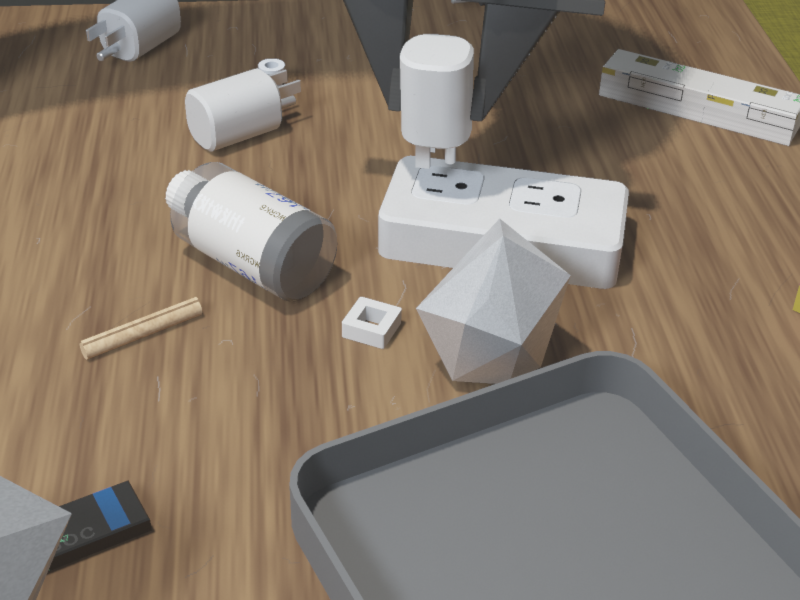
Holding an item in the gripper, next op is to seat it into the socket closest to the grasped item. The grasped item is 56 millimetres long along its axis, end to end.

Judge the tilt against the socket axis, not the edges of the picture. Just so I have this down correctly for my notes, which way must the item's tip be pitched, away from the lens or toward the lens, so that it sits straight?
Toward

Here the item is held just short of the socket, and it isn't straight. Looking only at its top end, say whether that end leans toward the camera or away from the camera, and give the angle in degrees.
Toward the camera, 3°

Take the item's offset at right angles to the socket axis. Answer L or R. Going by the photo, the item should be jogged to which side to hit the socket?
R

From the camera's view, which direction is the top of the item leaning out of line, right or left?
Left

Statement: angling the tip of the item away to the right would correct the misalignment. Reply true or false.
false
